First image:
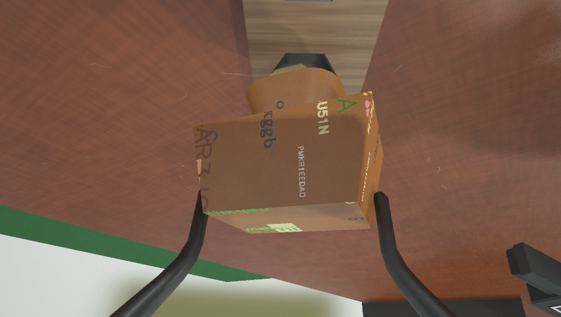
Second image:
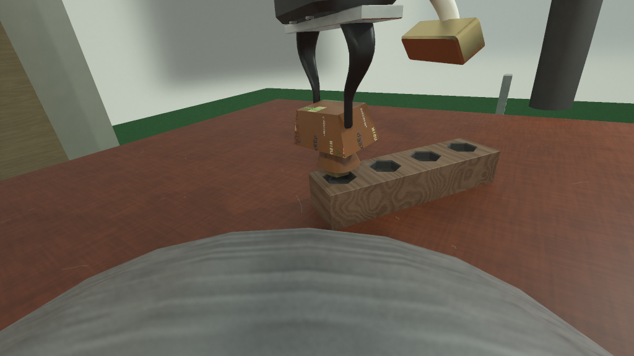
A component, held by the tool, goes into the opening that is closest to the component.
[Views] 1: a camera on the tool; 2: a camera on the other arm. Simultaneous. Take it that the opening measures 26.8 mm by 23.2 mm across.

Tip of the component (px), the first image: [295, 82]
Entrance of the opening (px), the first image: [303, 79]
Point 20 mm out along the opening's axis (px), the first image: [303, 116]
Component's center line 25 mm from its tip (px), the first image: [294, 136]
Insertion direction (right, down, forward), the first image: [0.03, -0.85, 0.53]
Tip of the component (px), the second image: [339, 171]
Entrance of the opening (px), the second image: [339, 176]
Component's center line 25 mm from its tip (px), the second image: [335, 144]
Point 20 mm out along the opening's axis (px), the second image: [338, 154]
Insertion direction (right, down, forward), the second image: [0.07, 0.89, 0.44]
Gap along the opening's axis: 3 mm
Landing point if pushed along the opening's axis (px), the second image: [339, 175]
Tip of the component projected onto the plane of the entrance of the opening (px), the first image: [296, 76]
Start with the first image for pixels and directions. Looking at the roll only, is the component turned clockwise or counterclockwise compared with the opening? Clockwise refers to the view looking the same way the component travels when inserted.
Counterclockwise
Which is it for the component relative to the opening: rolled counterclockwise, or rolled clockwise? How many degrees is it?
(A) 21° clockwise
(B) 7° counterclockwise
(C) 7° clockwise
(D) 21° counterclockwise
D
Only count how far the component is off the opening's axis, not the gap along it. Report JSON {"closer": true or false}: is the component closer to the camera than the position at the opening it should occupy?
{"closer": true}
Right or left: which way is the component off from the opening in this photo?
It's off to the left.
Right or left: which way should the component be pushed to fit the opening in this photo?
It should be pushed to the right.
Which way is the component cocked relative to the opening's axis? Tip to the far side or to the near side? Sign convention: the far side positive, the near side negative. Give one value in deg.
-5
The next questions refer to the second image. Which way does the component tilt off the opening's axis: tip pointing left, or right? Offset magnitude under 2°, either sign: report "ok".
Right
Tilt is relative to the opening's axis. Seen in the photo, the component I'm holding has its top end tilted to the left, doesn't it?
Yes
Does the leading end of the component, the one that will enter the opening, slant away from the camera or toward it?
away
